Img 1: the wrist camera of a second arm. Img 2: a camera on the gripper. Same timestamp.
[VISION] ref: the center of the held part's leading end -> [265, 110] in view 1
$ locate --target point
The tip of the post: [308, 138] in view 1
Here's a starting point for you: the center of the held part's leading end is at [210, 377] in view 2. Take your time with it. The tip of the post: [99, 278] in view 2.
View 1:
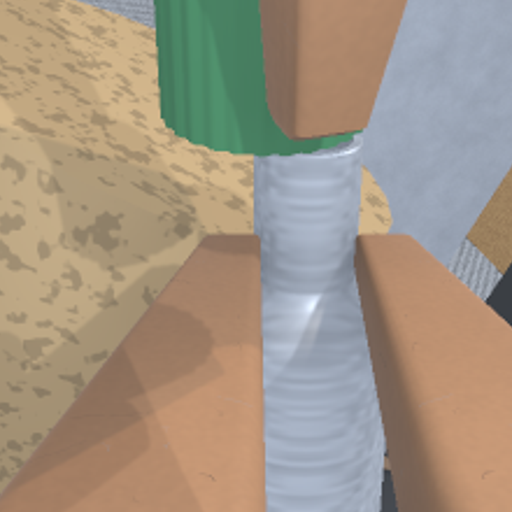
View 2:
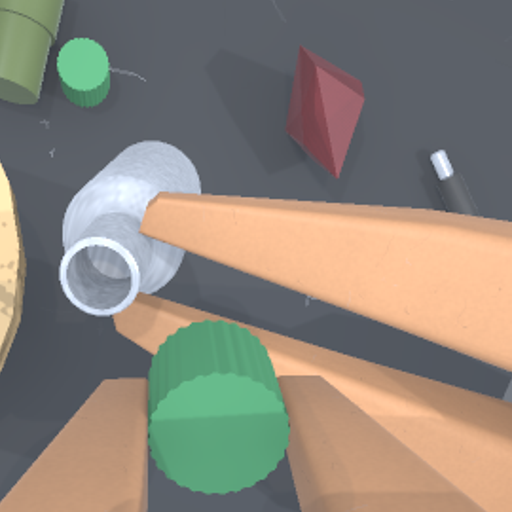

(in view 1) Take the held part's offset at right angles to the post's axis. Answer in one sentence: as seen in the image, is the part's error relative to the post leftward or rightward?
Its error is leftward.
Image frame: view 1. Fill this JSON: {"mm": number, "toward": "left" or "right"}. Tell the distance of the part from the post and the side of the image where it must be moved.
{"mm": 4.4, "toward": "right"}
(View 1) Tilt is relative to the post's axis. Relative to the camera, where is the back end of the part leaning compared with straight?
Toward the camera
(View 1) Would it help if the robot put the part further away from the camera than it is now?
Yes
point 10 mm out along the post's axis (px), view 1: [311, 50]
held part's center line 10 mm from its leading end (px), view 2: [215, 410]
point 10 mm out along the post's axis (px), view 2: [85, 299]
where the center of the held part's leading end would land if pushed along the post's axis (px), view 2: [213, 351]
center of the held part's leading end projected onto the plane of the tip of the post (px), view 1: [264, 208]
